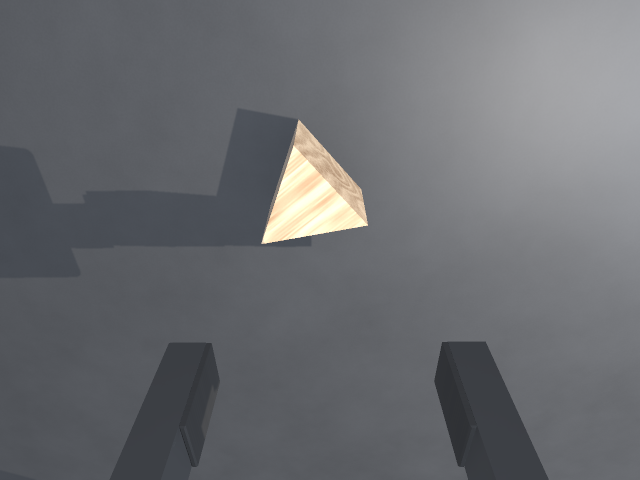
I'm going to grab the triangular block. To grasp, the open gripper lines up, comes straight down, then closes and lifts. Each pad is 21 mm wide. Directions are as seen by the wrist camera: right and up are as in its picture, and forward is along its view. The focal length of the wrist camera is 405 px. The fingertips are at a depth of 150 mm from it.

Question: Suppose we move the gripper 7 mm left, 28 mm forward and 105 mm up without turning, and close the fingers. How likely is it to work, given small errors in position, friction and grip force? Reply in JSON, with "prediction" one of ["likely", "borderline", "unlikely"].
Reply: {"prediction": "borderline"}
